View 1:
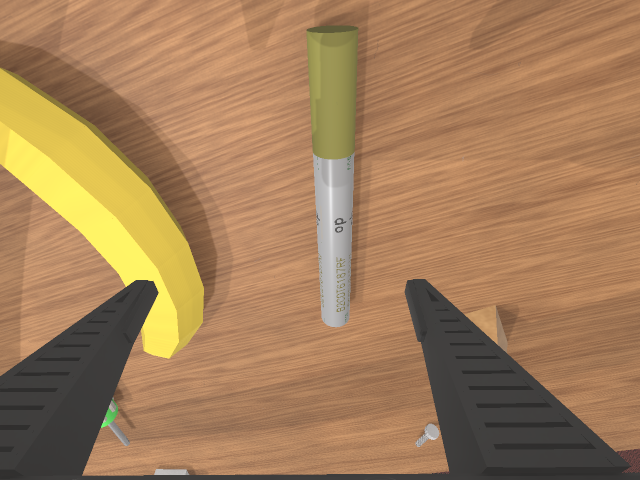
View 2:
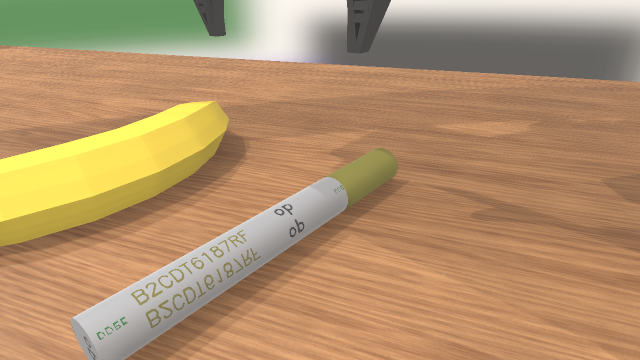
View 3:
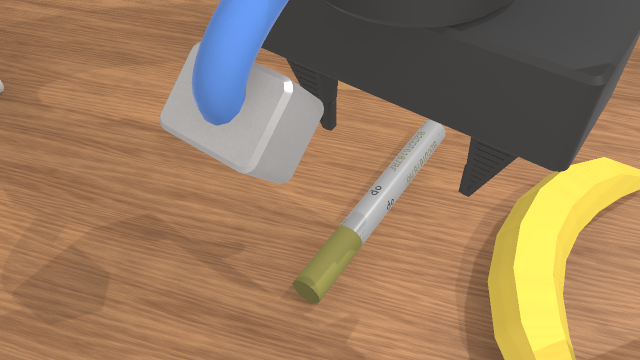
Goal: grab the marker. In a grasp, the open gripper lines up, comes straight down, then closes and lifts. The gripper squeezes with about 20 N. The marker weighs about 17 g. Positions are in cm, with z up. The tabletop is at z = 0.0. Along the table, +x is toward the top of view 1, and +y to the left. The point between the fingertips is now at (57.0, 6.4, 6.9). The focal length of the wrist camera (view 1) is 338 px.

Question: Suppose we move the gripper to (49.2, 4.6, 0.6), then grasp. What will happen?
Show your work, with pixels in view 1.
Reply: Open fingertips: (274, 300) and (393, 299)
Their height above the table: 0.6 cm
Way in: clear.
The fingers overlap it by 1.0 cm from their tips.
Width at the pads: 1.5 cm
Once gripped, the pads press on it head-on.
Weight: about 17 g
Center of mass: (334, 213), 5.9 cm horizontally from the middle of where it's gripped
The pads can hold that.
Answer: It's held firmly, and lifts cleanly.
